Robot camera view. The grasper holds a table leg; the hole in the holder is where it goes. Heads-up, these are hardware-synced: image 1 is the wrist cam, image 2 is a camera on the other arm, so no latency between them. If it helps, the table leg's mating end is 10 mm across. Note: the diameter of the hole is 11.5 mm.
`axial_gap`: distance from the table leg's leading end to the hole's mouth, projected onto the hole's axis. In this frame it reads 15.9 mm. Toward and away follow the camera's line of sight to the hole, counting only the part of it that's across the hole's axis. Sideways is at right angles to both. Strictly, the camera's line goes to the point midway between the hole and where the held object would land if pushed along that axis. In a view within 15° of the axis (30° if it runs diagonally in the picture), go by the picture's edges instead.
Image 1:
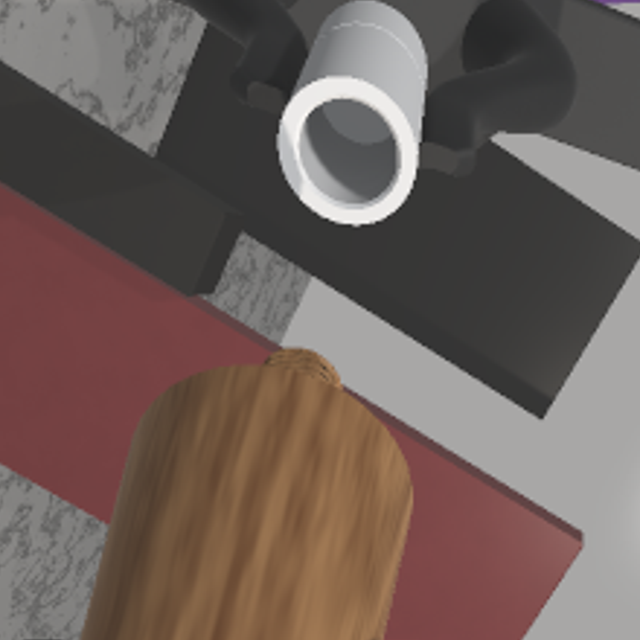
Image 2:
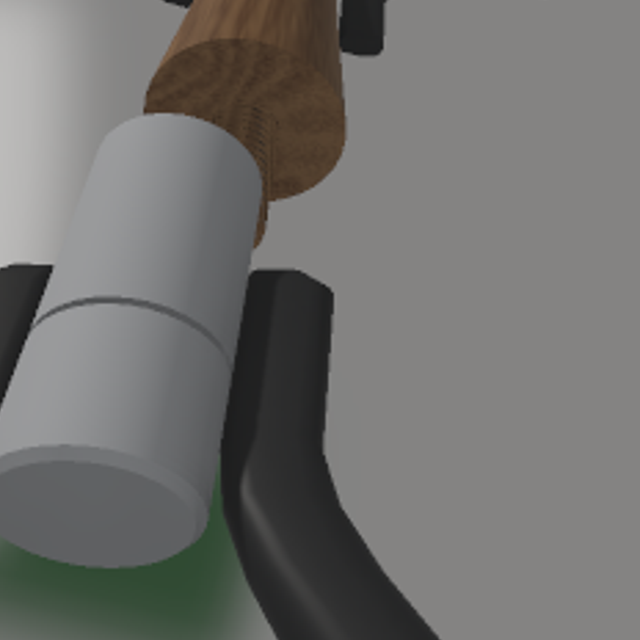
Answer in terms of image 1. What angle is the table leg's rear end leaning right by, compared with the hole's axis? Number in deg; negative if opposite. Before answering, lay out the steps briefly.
Leading end at (300, 383)
30 mm back along its center line: (262, 539)
If it were straight, that would be at (262, 539)
The difference has a component of 0.0 px left
At about 10.6 px/mm, that's 0.0 / 10.6 = 0.0 mm
Its rear end leans asin(0.0 / 30) = 0° that way
=> 0
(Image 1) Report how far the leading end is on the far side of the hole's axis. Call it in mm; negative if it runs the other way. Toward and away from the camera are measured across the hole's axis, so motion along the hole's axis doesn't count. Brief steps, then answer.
Image 1: leading end at (300, 383), hole at (348, 154)
Image 2: leading end at (225, 230), hole at (179, 180)
Let g be the gap along the axis, d the offset away from image 1's camera, and s the offset to the right in image 1
s ≈ 1.0 mm
In image 1 it looks 25.4 mm out along the axis: 0.33 g + 0.94 d - 0.01 s = 25.4
In image 2 it looks -4.6 mm out along the axis: 0.66 g - 0.69 d - 0.28 s = -4.6
Solving: g = 15.9 mm, d = 21.5 mm
=> +21.5
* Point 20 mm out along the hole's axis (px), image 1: (330, 222)
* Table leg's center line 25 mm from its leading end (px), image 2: (248, 114)
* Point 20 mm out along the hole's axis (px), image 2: (210, 67)
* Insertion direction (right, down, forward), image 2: [0.02, 0.71, -0.70]
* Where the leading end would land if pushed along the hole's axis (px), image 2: (206, 324)
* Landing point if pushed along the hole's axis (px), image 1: (315, 321)
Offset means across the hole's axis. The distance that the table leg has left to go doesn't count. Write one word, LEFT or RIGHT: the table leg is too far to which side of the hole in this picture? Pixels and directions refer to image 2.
RIGHT
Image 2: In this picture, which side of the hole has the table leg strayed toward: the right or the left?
It has strayed toward the right.
